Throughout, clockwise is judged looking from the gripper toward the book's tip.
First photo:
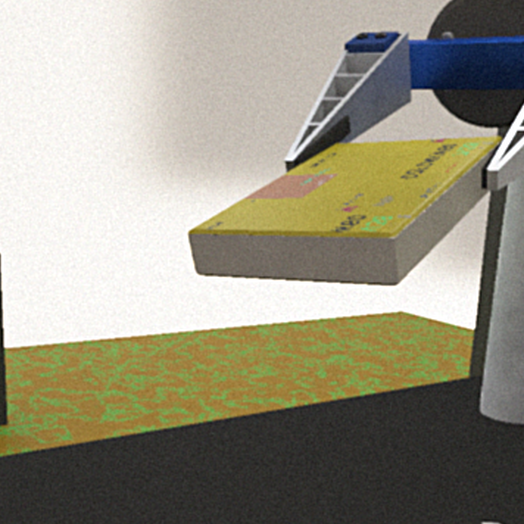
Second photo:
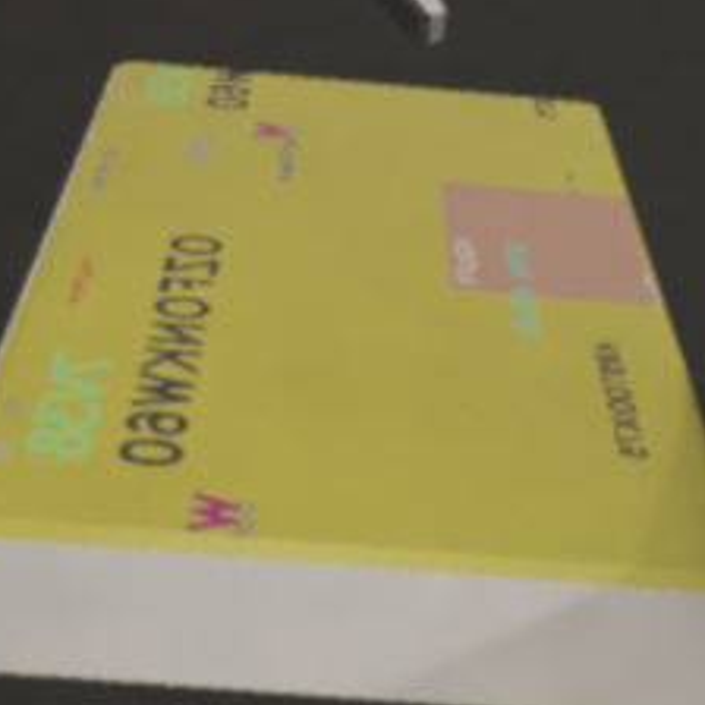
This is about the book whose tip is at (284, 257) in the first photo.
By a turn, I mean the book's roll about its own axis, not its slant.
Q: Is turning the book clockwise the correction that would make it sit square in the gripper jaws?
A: No
